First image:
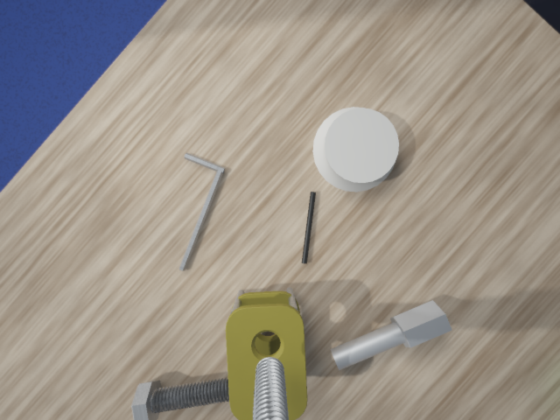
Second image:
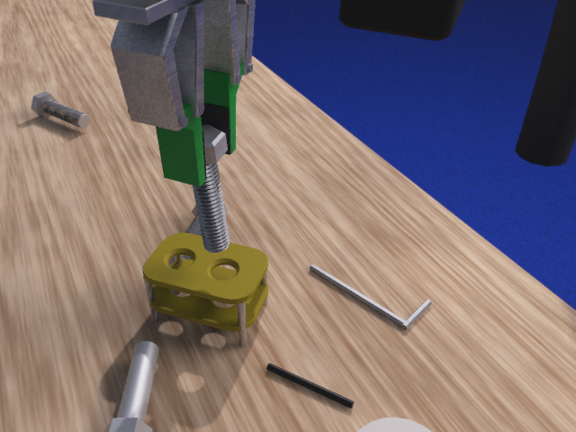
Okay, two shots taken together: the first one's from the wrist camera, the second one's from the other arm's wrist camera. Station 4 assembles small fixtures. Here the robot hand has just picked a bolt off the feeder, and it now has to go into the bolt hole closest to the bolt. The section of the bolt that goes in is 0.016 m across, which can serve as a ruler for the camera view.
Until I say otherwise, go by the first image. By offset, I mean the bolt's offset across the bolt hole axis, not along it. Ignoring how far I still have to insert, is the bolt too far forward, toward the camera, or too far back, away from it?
It's too far back.
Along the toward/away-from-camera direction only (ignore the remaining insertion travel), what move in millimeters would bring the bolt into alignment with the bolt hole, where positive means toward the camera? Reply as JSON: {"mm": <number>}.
{"mm": 2.2}
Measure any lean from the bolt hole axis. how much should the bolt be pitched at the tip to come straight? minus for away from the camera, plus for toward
-4.0°
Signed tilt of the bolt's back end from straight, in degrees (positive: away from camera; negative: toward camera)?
+4.0°
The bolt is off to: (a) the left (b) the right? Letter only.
b
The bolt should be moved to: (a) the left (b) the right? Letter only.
a
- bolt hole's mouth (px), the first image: (267, 345)
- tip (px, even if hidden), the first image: (269, 369)
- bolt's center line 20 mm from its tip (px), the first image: (270, 398)
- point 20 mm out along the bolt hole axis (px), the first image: (267, 365)
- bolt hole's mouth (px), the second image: (223, 269)
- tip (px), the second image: (217, 245)
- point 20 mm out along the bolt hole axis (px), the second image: (221, 244)
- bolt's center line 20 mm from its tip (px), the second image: (212, 218)
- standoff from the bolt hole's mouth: 20.1 mm
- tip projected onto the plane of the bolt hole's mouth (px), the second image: (219, 269)
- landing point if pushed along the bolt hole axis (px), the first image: (270, 349)
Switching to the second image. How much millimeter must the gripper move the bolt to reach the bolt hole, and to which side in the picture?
2.6 mm to the right
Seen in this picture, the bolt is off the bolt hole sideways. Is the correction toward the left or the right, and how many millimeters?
Toward the right, 2.6 mm
